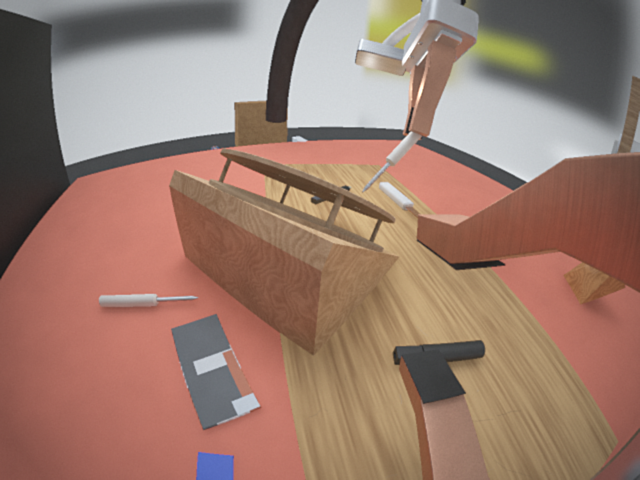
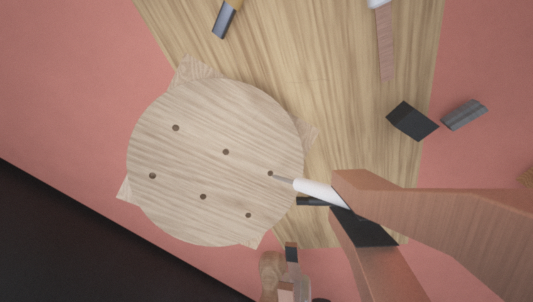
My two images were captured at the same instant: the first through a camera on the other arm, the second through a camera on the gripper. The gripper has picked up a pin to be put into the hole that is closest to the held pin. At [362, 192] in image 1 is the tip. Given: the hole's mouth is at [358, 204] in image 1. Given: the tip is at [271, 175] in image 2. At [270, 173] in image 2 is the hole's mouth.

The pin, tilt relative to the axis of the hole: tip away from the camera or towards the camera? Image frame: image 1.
towards
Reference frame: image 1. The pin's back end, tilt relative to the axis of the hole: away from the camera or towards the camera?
away
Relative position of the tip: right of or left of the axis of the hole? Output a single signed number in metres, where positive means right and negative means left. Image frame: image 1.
-0.0009
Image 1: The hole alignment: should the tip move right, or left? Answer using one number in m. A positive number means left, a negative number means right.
-0.0009
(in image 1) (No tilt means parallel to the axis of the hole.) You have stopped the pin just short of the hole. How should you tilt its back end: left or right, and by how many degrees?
Left, 20°
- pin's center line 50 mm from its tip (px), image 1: [395, 156]
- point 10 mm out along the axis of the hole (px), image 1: [362, 194]
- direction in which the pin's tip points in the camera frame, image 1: [-0.68, 0.73, 0.01]
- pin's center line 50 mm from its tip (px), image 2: [306, 186]
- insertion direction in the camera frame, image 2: [-0.15, -0.14, 0.98]
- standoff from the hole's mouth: 0.0115 m
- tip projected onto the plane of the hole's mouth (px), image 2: [269, 172]
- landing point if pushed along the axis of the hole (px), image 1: [357, 204]
